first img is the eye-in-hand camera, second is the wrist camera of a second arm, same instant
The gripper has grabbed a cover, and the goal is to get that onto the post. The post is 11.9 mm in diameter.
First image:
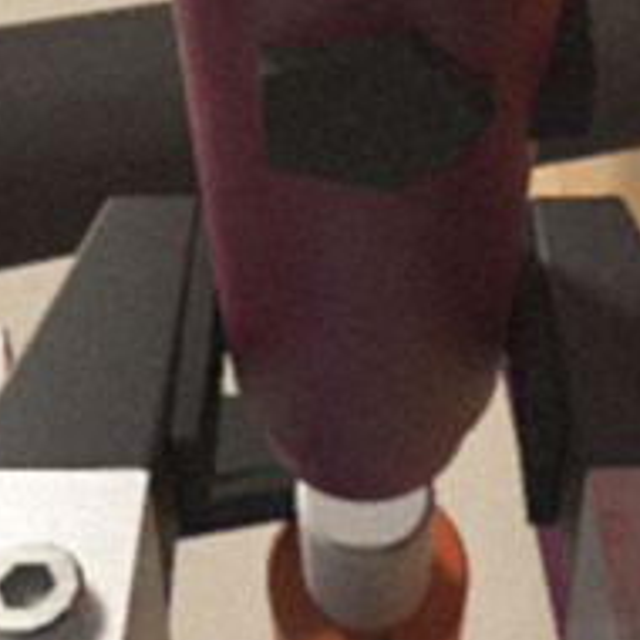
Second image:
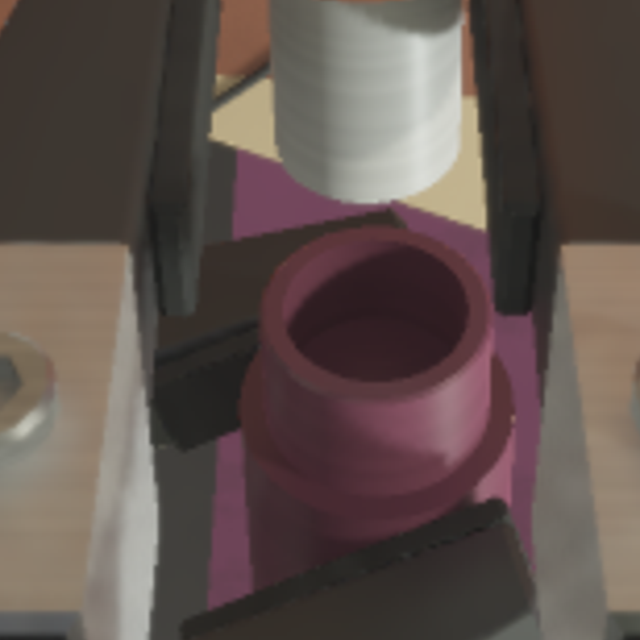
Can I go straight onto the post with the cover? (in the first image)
Yes. It's lined up and straight, so guide it straight on.
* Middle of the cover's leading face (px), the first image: (366, 405)
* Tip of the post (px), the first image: (366, 489)
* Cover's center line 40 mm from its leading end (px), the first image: (365, 75)
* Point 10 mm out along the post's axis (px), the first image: (366, 438)
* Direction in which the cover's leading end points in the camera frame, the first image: [0.01, 0.63, 0.78]
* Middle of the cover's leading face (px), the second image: (375, 307)
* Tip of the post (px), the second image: (367, 146)
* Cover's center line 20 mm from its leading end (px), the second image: (377, 496)
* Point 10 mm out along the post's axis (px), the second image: (369, 258)
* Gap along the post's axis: 1.48 cm
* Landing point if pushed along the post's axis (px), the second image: (373, 145)
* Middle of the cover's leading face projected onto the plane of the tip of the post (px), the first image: (366, 484)

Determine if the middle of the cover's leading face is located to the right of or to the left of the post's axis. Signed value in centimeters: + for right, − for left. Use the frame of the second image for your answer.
+0.04
